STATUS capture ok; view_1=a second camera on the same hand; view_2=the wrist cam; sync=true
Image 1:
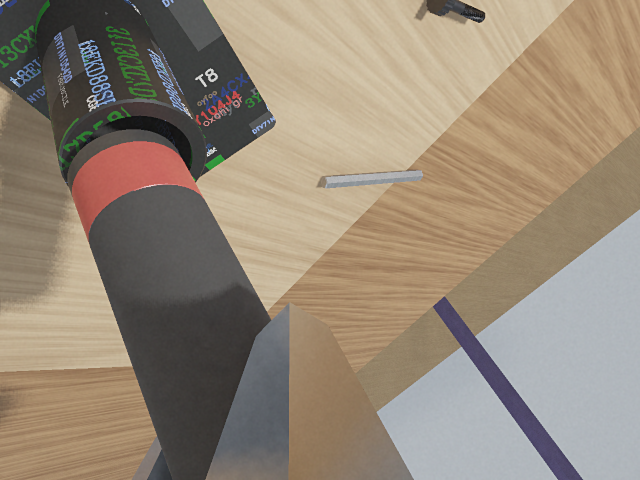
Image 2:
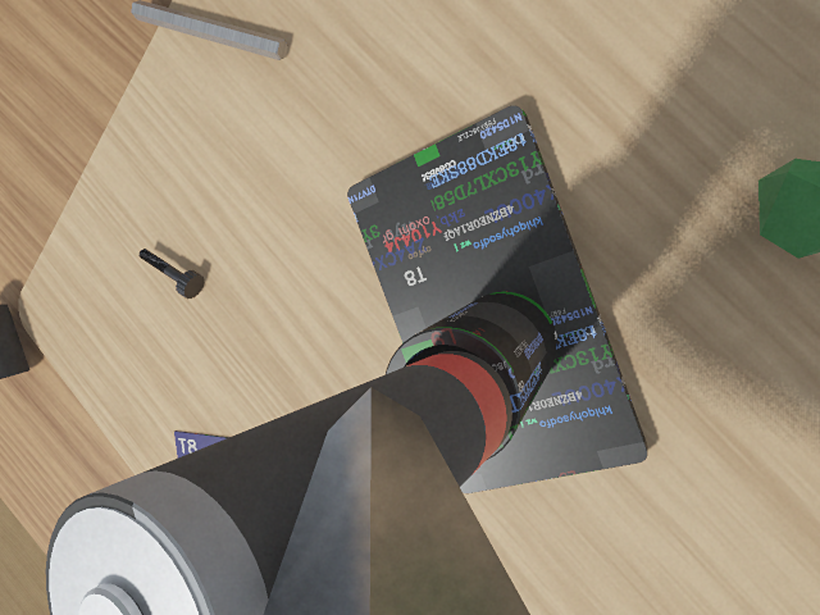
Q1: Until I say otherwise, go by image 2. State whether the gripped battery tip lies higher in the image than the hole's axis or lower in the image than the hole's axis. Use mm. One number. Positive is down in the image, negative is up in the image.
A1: 0

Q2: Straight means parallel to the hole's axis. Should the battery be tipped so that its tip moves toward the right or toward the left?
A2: Its tip should move toward the left.

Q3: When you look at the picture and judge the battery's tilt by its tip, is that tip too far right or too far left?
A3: The tip is too far right.

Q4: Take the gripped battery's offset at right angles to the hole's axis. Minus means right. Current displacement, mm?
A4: -3 mm

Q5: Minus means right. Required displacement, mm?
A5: 3 mm
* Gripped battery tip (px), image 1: (127, 173)
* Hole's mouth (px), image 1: (139, 163)
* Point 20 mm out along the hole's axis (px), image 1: (164, 235)
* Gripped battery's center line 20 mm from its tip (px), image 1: (162, 250)
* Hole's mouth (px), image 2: (447, 398)
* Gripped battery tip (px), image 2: (457, 405)
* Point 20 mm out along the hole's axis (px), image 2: (408, 437)
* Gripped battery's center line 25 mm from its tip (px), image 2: (395, 447)
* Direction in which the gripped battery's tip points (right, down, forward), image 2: [0.48, -0.10, 0.87]
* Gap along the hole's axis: 2 mm
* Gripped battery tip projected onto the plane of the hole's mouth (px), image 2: (461, 402)
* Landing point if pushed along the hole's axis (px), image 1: (125, 165)
